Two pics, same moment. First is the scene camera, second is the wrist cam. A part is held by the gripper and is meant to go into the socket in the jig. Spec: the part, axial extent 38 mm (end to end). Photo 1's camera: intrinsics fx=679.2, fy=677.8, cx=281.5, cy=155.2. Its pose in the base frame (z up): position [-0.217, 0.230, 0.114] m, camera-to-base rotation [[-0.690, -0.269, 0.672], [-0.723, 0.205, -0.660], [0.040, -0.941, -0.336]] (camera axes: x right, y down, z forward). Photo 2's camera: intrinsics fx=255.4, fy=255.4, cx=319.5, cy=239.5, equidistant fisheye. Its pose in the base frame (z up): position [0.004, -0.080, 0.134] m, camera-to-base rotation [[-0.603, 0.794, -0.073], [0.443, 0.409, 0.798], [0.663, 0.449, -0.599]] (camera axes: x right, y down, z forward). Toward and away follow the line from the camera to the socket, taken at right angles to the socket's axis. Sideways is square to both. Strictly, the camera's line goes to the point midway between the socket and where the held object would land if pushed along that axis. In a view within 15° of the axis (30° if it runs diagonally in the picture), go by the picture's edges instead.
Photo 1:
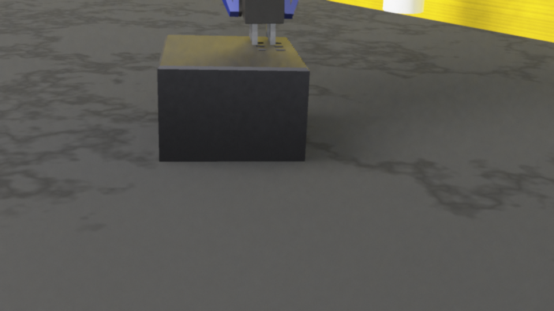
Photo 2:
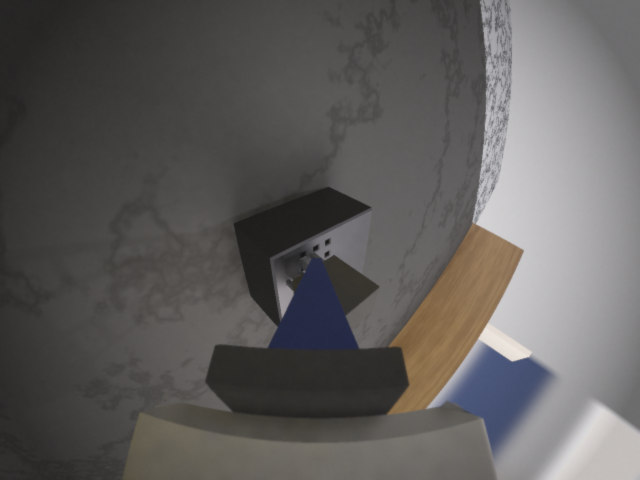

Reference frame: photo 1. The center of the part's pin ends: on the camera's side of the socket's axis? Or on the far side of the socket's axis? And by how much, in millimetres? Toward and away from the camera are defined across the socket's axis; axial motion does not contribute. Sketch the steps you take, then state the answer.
Photo 1: leading end at [262, 40], socket at [269, 46]
Photo 2: leading end at [300, 268], socket at [316, 254]
Let g be the gap along the axis, d the offset away from photo 1's camera, and s the offset to the right in photo 1
s ≈ -3.5 mm
In photo 1 it looks 2.5 mm out along the axis: 0.98 g + 0.18 d = 2.5
In photo 2 it looks 10.0 mm across the axis (down is positive): 0.72 d - 0.69 s = 10.0
Solving: g = 0.6 mm, d = 10.5 mm
Final answer: Far side, 10.5 mm

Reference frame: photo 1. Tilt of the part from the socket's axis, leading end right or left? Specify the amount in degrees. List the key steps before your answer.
Leading end at [262, 40]
10 mm back along its center line: [262, 18]
If it were straight, that would be at [262, 18]
The difference has a component of 0.6 px left
At about 2.21 px/mm, that's 0.6 / 2.21 = 0.3 mm
Its tail end leans asin(0.3 / 10) = 2° that way, so its leading end points right
Final answer: Right, 2°

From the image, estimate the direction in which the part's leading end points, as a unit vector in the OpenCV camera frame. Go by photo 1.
[-0.01, 0.93, 0.36]

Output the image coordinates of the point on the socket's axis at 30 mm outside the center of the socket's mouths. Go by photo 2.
[360, 287]

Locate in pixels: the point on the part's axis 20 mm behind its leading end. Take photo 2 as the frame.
[328, 291]

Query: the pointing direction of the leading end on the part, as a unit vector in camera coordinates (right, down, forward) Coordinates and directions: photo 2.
[-0.68, -0.46, 0.56]

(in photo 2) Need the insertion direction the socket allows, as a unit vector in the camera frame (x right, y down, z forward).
[-0.66, -0.45, 0.60]

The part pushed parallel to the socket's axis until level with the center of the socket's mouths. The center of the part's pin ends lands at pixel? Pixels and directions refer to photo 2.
[299, 267]

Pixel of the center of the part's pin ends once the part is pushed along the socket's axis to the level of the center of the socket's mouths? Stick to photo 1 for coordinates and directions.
[262, 41]
